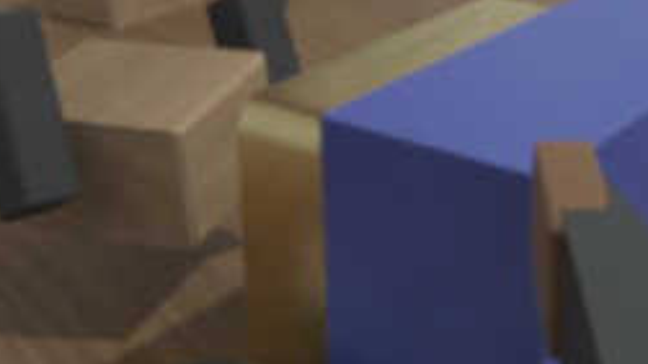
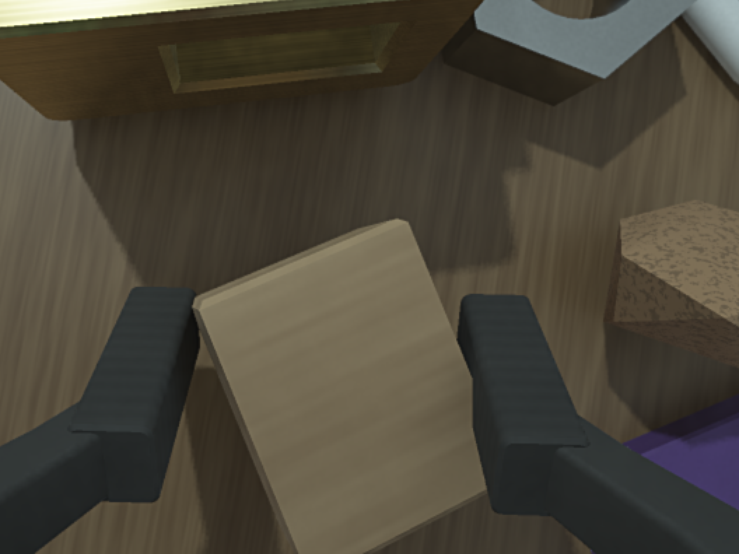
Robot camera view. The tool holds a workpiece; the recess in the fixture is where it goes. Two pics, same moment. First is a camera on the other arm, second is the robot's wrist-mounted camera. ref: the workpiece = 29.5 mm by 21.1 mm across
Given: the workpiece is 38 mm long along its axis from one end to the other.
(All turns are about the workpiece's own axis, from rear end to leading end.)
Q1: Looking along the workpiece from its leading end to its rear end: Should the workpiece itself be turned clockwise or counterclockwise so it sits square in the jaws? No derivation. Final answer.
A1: Clockwise

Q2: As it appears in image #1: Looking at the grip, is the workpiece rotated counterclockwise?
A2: Yes

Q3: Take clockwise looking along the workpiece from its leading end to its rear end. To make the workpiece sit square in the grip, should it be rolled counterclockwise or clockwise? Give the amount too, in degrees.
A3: Clockwise, 15°
